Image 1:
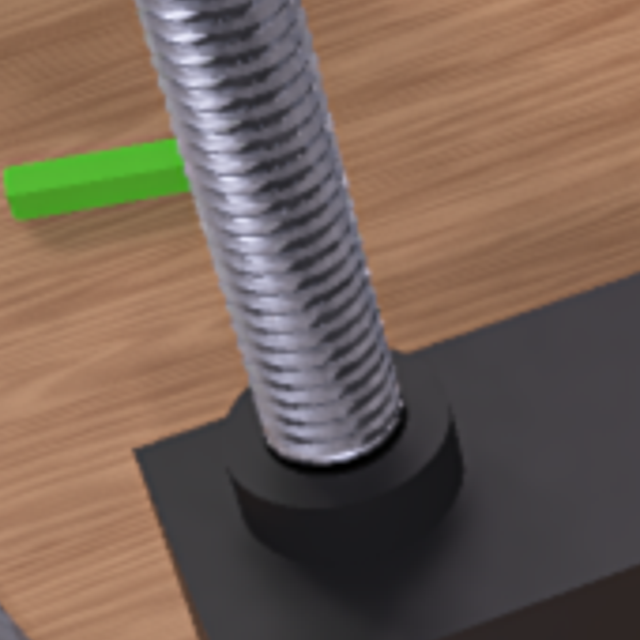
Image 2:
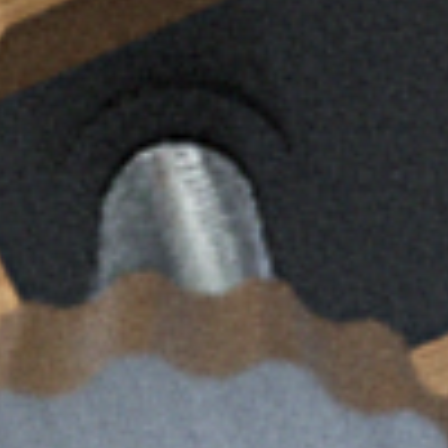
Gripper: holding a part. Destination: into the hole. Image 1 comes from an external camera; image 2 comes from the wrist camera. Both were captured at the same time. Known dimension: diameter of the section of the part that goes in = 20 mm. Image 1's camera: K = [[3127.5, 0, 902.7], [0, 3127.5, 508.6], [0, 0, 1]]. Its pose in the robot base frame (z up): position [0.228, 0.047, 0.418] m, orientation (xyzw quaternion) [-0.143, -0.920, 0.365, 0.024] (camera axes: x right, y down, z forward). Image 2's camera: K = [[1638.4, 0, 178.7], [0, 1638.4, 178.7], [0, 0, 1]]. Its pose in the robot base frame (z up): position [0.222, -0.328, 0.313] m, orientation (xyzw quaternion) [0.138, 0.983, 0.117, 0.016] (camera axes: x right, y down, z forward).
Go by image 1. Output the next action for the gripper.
It's lined up and straight, so slide it straight in.
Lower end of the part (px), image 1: (333, 417)
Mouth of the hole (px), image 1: (335, 423)
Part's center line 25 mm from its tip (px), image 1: (297, 287)
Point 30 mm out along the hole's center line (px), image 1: (292, 267)
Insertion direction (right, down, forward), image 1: [0.06, 0.68, 0.73]
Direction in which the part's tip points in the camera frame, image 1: [0.06, 0.68, 0.73]
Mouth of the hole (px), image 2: (180, 212)
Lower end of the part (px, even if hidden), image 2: (180, 216)
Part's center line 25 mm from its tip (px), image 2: (180, 272)
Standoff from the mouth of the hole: 1.5 mm
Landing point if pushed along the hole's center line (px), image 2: (180, 213)
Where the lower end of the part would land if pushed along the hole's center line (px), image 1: (335, 424)
